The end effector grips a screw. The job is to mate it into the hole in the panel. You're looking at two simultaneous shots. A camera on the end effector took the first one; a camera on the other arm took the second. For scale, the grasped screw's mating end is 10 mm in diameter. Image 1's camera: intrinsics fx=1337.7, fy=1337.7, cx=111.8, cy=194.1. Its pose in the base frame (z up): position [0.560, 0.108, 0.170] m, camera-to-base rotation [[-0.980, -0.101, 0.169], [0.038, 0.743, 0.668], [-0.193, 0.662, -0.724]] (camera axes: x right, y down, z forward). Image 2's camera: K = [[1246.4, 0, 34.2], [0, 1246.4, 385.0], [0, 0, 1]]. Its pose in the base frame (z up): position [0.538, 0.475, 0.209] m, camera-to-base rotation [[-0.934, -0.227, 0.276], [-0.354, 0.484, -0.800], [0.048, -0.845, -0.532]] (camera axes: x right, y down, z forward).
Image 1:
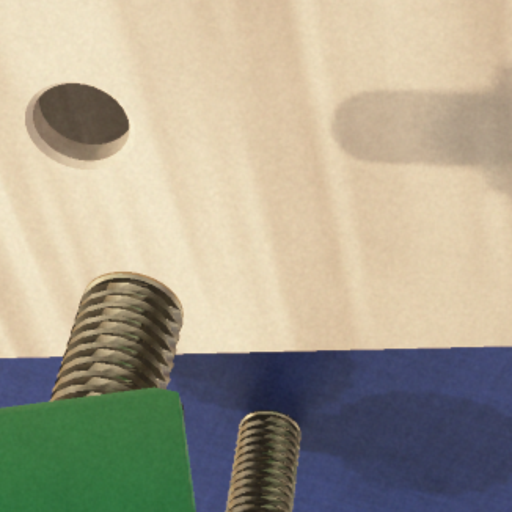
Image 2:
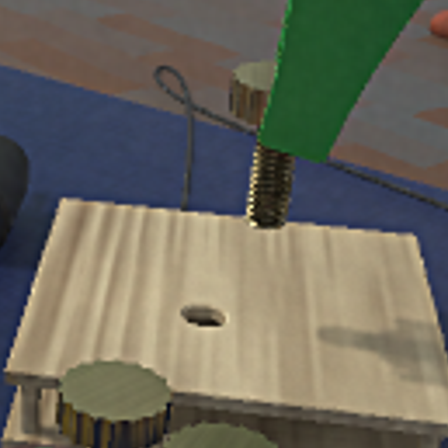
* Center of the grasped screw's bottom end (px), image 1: (133, 305)
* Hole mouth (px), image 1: (79, 127)
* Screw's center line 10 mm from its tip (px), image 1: (111, 388)
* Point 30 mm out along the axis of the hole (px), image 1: (12, 326)
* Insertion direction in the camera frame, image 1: [0.19, -0.66, 0.72]
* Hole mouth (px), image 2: (205, 314)
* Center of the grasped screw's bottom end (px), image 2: (265, 221)
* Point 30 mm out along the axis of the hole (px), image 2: (220, 205)
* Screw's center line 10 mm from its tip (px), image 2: (271, 182)
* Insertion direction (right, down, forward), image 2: [-0.05, 0.85, 0.53]
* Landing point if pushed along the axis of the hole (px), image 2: (249, 321)
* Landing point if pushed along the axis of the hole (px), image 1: (179, 124)
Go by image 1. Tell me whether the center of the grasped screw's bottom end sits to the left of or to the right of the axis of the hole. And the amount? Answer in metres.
0.0103 m right
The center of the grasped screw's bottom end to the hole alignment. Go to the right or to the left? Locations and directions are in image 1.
Left
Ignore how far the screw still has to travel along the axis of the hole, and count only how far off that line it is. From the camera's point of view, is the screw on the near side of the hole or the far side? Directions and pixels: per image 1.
The near side.
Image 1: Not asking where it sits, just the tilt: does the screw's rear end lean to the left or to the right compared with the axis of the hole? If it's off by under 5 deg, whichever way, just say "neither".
neither
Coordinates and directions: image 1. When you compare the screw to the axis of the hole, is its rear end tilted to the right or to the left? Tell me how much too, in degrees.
0.7 deg left
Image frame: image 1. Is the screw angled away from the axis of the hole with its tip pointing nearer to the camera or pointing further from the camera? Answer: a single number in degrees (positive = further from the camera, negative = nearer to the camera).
-1.0
